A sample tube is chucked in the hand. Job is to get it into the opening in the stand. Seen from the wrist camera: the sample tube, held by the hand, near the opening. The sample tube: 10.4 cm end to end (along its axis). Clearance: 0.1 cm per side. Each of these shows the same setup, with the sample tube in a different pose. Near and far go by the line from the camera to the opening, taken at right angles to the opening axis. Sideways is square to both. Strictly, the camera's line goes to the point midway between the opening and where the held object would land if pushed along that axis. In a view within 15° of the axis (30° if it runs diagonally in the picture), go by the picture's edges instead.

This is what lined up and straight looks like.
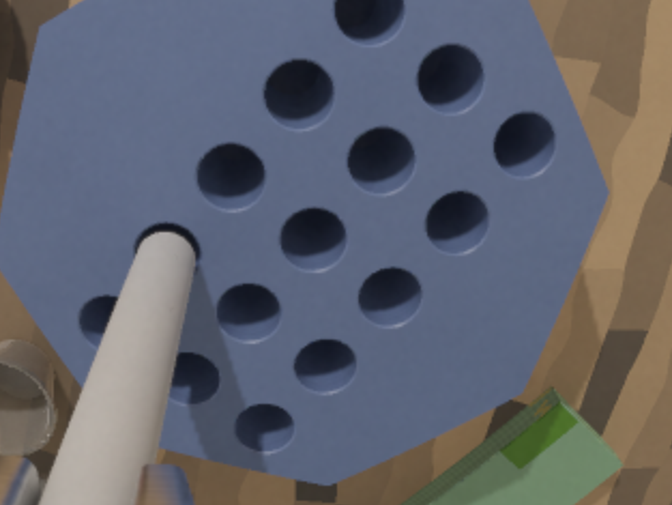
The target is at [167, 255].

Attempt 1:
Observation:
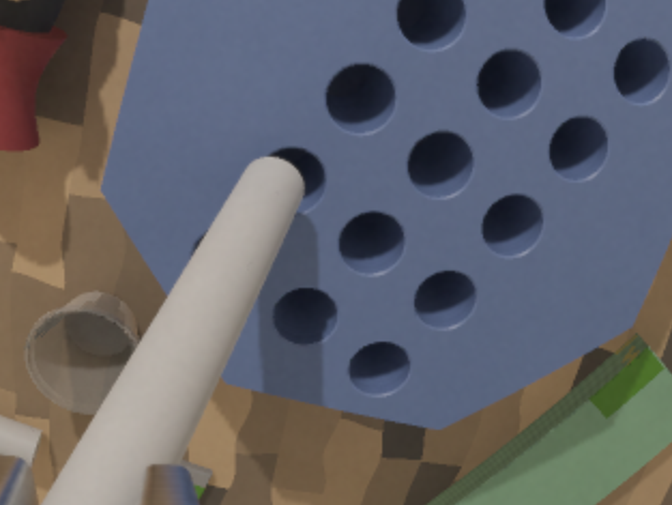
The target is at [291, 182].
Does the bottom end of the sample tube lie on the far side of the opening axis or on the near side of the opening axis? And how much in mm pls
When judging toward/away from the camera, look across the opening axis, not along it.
Near side, 2.2 mm
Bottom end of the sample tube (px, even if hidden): [274, 183]
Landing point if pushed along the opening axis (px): [274, 174]
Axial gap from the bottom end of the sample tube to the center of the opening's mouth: 6.7 mm

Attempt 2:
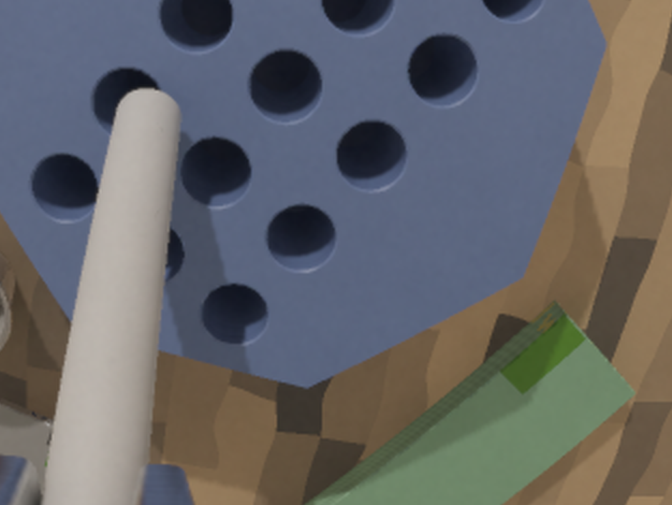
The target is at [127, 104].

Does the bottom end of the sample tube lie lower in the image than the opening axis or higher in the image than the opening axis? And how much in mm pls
Lower, 1.4 mm
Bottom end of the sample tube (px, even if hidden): [149, 113]
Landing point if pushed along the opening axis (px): [151, 110]

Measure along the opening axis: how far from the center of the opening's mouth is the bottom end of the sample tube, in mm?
Can't tell exactly when looking along the axis: roughly 0 to 16 mm. A look from the side would settle it.

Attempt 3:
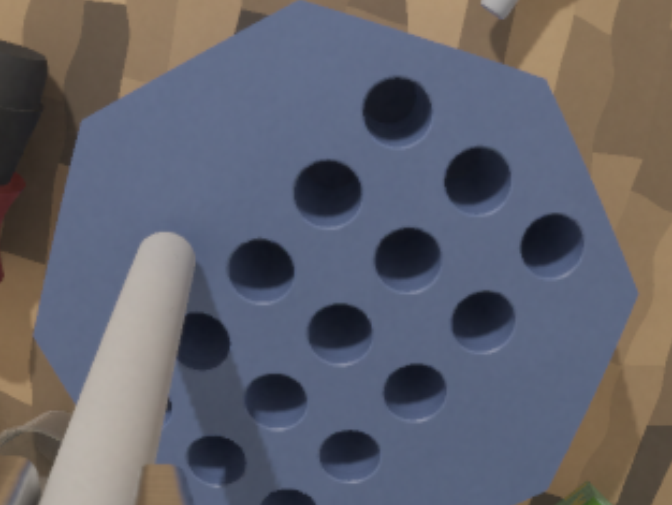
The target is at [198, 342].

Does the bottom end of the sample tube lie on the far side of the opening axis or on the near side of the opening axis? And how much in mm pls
Near side, 17.2 mm
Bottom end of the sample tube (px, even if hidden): [166, 258]
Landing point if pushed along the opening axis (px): [169, 253]
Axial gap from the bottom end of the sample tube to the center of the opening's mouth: 3.7 mm
